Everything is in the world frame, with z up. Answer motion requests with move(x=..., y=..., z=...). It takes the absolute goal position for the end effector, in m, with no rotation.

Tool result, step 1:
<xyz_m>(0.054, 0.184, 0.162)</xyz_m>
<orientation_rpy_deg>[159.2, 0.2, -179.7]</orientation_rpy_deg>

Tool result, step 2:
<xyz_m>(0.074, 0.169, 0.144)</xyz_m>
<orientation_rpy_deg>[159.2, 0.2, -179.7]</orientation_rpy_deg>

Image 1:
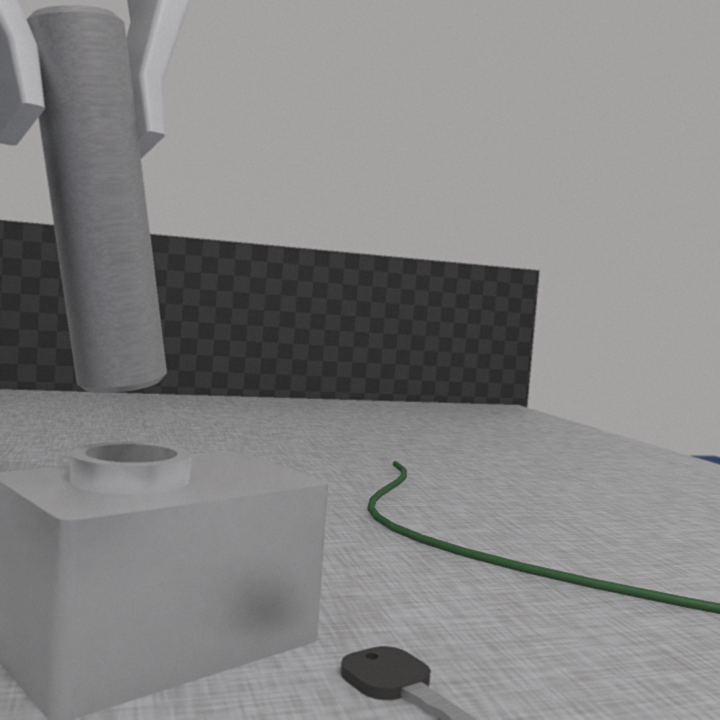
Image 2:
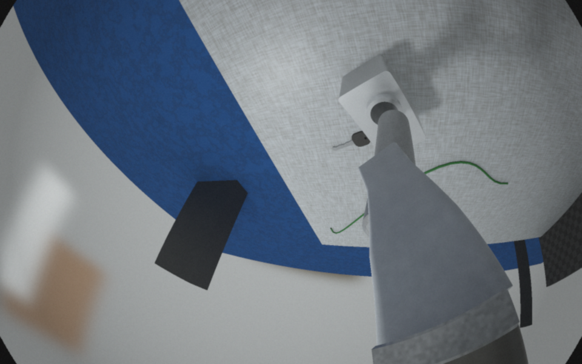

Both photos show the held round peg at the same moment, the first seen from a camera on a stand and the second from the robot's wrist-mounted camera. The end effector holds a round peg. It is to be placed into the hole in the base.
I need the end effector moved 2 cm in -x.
move(x=0.054, y=0.169, z=0.144)

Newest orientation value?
[159.2, 0.2, -179.7]
